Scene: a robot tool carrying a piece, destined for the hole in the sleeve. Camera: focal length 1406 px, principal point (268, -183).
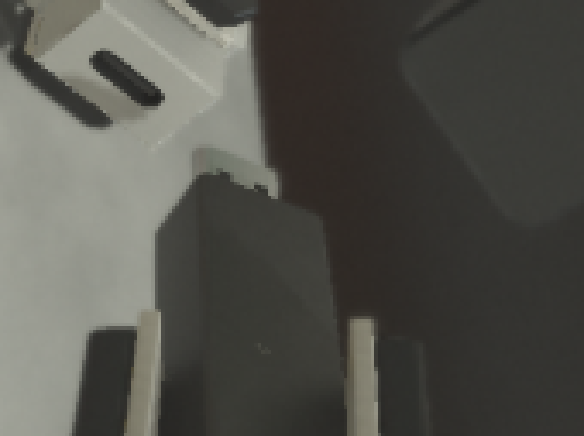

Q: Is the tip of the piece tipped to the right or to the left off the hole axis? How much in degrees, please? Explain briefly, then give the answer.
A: Tip at (234, 165)
20 mm back along its center line: (246, 350)
If it were straight, that would be at (222, 351)
The difference has a component of 23.7 px to the right
At about 13.22 px/mm, that's 23.7 / 13.22 = 1.8 mm
Its back end leans asin(1.8 / 20) = 5° that way, so its tip points to the left
Final answer: 5° left
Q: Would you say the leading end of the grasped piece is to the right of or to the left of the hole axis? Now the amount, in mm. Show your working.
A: Tip at (234, 165), hole at (127, 79)
Gap along the axis ≈ 10.7 mm
Pushed straight in, it lands at (239, 86)
Its miss has a component of 111.7 px to the right
Scale that way ≈ 10.58 px/mm
Offset = 111.7 / 10.58 = 10.6 mm
Final answer: 10.6 mm right
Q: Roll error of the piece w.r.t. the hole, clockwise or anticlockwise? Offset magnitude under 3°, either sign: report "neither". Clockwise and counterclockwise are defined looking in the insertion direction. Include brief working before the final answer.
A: Across its tip, its midline runs from (193, 149) to (274, 181)
Matched to the hole, that would run from (200, 141) to (266, 188)
So it's rolled about 15° anticlockwise
Final answer: anticlockwise
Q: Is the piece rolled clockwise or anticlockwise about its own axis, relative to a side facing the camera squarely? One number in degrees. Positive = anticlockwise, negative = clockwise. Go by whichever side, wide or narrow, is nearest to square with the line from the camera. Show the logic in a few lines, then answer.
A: Across its tip, its midline runs from (193, 149) to (274, 181)
Square to the camera, that would run from (187, 169) to (280, 161)
So it's rolled about 33° clockwise
Final answer: -33
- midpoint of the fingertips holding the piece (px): (254, 375)
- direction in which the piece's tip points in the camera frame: [-0.07, -0.49, 0.87]
